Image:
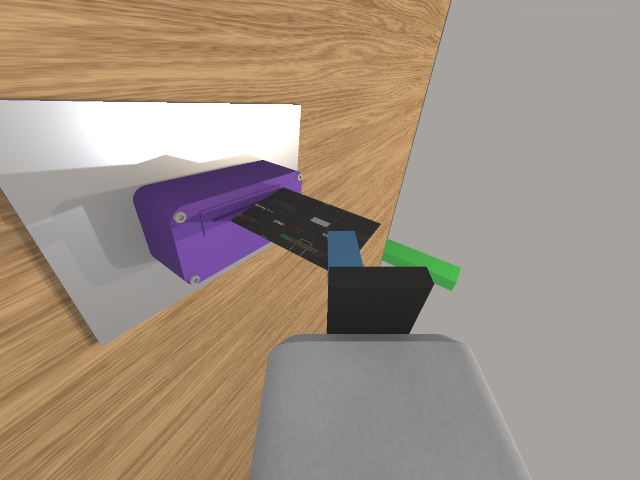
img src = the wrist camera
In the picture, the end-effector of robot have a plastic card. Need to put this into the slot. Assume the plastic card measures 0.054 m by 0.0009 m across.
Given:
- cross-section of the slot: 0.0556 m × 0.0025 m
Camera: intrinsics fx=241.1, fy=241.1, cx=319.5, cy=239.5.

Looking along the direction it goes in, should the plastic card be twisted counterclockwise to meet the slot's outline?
No.
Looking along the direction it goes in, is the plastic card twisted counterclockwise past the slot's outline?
Yes.
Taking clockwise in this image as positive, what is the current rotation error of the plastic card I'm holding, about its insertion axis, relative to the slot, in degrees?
-10.8°
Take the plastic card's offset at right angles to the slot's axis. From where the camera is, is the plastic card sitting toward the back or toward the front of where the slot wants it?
back
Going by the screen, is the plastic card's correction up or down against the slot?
The correction is down on the screen.
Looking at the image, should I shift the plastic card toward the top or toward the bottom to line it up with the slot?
Shift it toward the bottom of the image.
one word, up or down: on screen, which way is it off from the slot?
up
